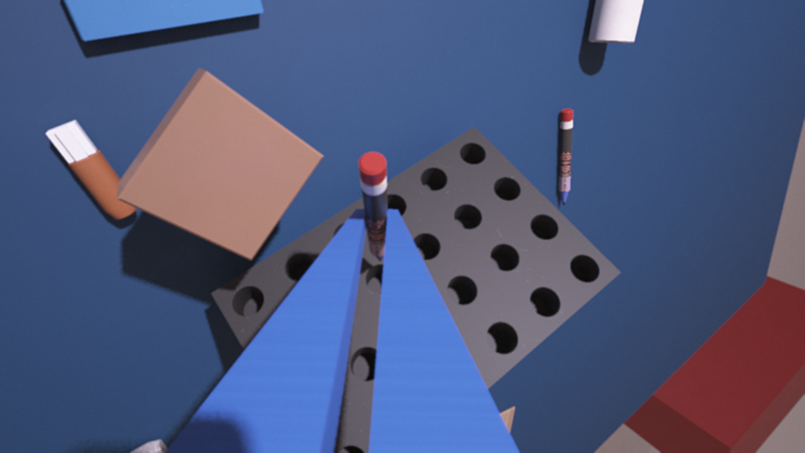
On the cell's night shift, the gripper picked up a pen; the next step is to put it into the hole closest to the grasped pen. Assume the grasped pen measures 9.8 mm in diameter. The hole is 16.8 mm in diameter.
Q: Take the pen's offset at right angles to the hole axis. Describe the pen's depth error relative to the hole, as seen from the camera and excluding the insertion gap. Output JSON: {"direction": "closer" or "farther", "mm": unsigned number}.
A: {"direction": "farther", "mm": 7.0}
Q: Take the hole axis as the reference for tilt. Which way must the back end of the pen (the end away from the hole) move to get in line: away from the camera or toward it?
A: Toward it
